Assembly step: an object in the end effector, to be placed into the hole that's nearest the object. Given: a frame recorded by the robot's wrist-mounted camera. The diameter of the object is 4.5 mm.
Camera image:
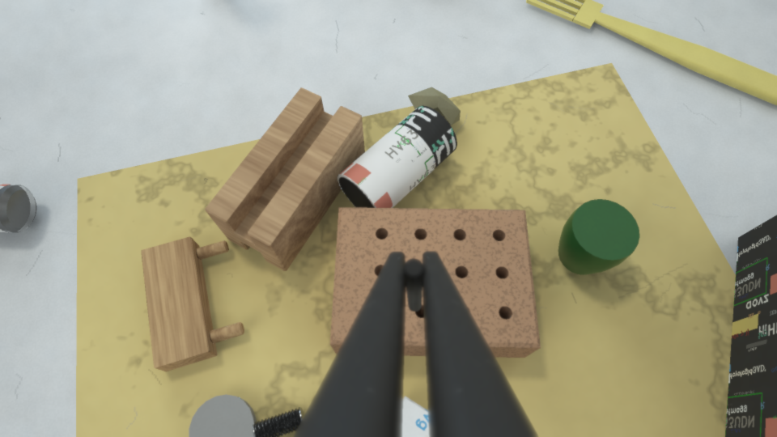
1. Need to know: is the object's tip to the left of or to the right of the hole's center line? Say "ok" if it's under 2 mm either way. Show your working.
Tip at (414, 305), hole at (421, 311)
Gap along the axis ≈ 11.7 mm
Pushed straight in, it lands at (413, 313)
Its miss has a component of 8.4 px to the left
Scale that way ≈ 2.75 px/mm
Offset = 8.4 / 2.75 = 3.1 mm
Answer: left
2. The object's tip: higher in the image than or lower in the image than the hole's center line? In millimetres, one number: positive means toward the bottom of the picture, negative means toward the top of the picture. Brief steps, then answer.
Tip at (414, 305), hole at (421, 311)
Gap along the axis ≈ 11.7 mm
Pushed straight in, it lands at (413, 313)
Its miss has a component of 2.0 px toward the bottom of the picture
Scale that way ≈ 2.73 px/mm
Offset = 2.0 / 2.73 = 0.7 mm
Answer: 0.7
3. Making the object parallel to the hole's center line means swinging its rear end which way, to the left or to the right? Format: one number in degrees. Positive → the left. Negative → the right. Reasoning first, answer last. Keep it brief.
Tip at (414, 305)
50 mm back along its center line: (413, 274)
If it were straight, that would be at (423, 254)
The difference has a component of 10.5 px to the left
At about 4.05 px/mm, that's 10.5 / 4.05 = 2.6 mm
Its rear end leans asin(2.6 / 50) = 3° that way, so its tip points to the right
Answer: -3
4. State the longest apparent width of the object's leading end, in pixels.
10
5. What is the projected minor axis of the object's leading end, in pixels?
10
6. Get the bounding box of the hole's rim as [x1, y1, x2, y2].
[415, 304, 428, 318]
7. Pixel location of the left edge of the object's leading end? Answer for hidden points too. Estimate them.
(409, 305)
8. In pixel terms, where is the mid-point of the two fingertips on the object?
(413, 270)
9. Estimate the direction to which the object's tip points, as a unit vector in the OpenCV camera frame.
[0.06, 0.32, 0.94]
